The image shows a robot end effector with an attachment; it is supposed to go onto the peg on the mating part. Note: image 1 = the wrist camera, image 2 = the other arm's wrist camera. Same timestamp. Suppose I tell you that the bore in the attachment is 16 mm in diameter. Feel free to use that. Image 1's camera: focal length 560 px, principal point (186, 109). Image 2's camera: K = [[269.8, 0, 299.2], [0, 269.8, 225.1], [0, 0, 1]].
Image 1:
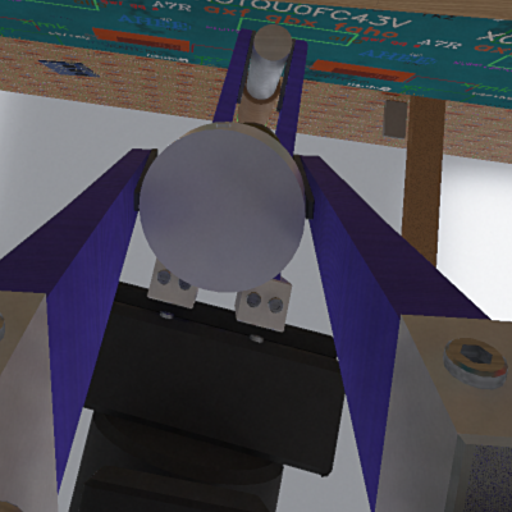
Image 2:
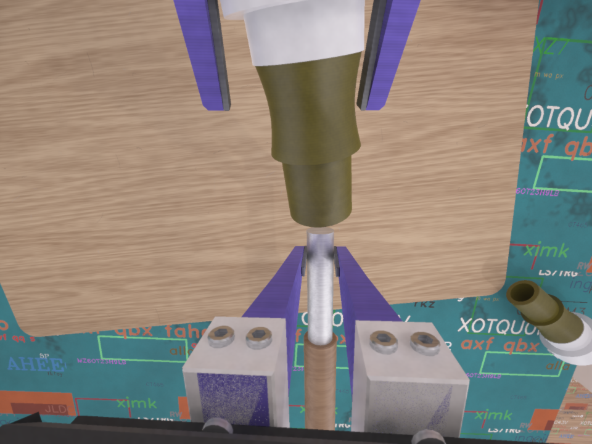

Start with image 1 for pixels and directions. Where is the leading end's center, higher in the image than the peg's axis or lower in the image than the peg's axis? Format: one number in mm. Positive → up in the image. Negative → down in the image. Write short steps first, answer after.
Leading end at (250, 153), peg at (273, 42)
Gap along the axis ≈ 22.0 mm
Pushed straight on, it lands at (247, 160)
Its miss has a component of 118.0 px down in the image
Scale that way ≈ 2.47 px/mm
Offset = 118.0 / 2.47 = 47.8 mm
=> -47.8

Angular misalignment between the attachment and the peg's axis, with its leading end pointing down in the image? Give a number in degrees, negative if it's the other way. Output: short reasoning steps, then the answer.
Leading end at (250, 153)
50 mm back along its center line: (231, 189)
If it were straight, that would be at (259, 128)
The difference has a component of 59.5 px down in the image
At about 3.81 px/mm, that's 59.5 / 3.81 = 15.6 mm
Its rear end leans asin(15.6 / 50) = 18° that way, so its leading end points up in the image
=> -18

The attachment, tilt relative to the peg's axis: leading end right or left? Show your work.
Leading end at (250, 153)
50 mm back along its center line: (231, 189)
If it were straight, that would be at (259, 128)
The difference has a component of 29.5 px left
At about 3.84 px/mm, that's 29.5 / 3.84 = 7.7 mm
Its rear end leans asin(7.7 / 50) = 9° that way, so its leading end points right
=> Right

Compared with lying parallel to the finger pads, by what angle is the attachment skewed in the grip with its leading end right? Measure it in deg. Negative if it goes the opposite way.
8

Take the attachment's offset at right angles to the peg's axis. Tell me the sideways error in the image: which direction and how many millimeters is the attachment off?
Left, 11.2 mm
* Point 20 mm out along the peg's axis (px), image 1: (277, 24)
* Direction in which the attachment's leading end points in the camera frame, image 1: [0.21, -0.12, 0.97]
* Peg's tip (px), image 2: (320, 230)
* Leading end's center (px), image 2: (320, 210)
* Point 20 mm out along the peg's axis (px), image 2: (320, 194)
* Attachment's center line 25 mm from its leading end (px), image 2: (314, 141)
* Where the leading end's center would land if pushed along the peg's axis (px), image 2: (320, 266)

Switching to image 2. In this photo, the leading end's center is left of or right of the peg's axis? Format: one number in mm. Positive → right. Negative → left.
0.2

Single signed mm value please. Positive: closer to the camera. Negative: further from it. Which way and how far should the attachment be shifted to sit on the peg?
-49.1

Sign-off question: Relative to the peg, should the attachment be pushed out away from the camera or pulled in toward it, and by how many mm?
Out away from the camera, 49.1 mm

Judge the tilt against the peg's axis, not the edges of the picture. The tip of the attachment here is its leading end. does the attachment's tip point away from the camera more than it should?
yes
